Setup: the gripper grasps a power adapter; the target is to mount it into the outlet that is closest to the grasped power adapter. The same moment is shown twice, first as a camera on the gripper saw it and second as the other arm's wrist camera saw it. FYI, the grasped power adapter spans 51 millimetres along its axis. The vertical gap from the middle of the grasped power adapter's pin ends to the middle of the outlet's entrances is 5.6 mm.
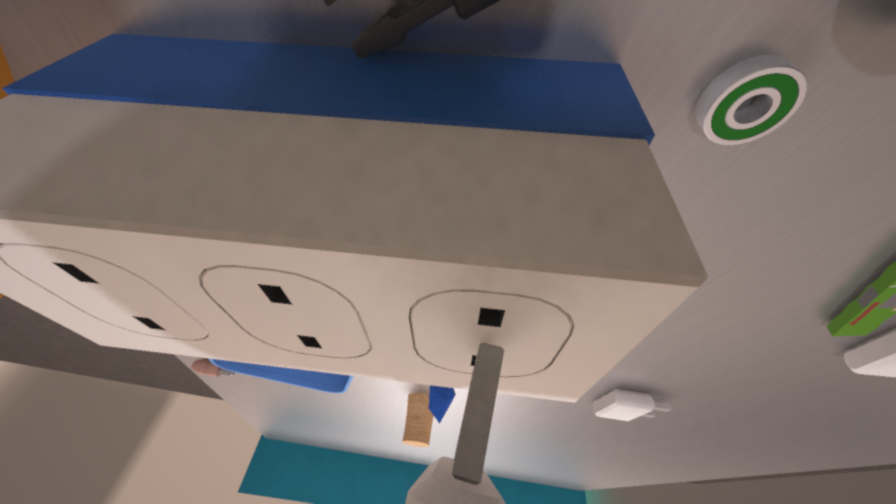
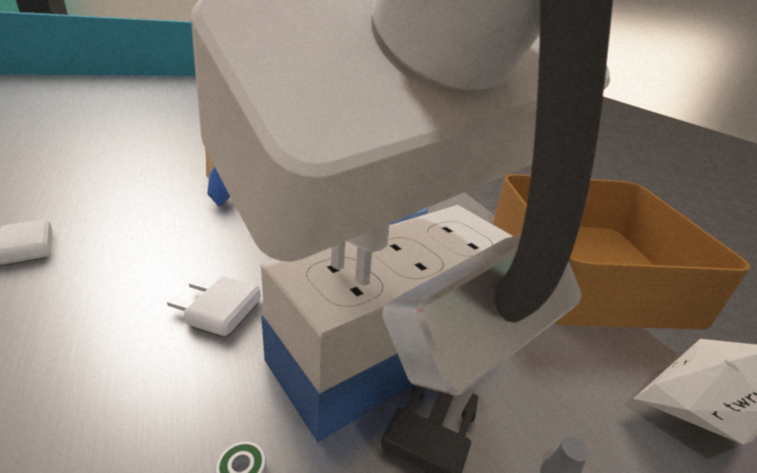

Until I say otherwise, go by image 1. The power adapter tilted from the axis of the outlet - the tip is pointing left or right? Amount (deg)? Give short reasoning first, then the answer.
Tip at (485, 360)
20 mm back along its center line: (462, 478)
If it were straight, that would be at (480, 482)
The difference has a component of 18.8 px left
At about 6.14 px/mm, that's 18.8 / 6.14 = 3.1 mm
Its rear end leans asin(3.1 / 20) = 9° that way, so its tip points right
Final answer: 9° right
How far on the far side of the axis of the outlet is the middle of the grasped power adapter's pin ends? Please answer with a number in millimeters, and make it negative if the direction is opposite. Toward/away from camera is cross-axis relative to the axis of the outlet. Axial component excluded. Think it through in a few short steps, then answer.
Image 1: tip at (485, 360), outlet at (485, 342)
Image 2: tip at (349, 275), outlet at (344, 279)
Let g be the gap along the axis, d the offset away from image 1's camera, and s the offset to the right in image 1
s ≈ 0.3 mm
In image 1 it looks 3.4 mm out along the axis: 0.91 g + 0.42 d = 3.4
In image 2 it looks 2.2 mm across the axis (right is positive): -0.63 d - 0.77 s = 2.2
Solving: g = 5.5 mm, d = -3.9 mm
Final answer: -3.9
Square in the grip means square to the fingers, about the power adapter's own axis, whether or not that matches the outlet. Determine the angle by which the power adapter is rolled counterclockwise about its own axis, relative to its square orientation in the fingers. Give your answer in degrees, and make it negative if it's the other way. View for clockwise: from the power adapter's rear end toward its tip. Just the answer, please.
+3
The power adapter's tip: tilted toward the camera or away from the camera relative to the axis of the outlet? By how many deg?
11° toward
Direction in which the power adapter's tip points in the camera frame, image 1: [0.25, -0.86, 0.44]
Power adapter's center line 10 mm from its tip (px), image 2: (350, 256)
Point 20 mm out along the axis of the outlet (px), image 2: (346, 246)
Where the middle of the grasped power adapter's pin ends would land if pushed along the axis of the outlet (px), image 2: (348, 283)
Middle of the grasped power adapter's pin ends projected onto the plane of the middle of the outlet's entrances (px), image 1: (487, 334)
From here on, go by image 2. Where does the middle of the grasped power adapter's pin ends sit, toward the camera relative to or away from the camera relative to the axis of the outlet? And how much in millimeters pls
3.2 mm toward
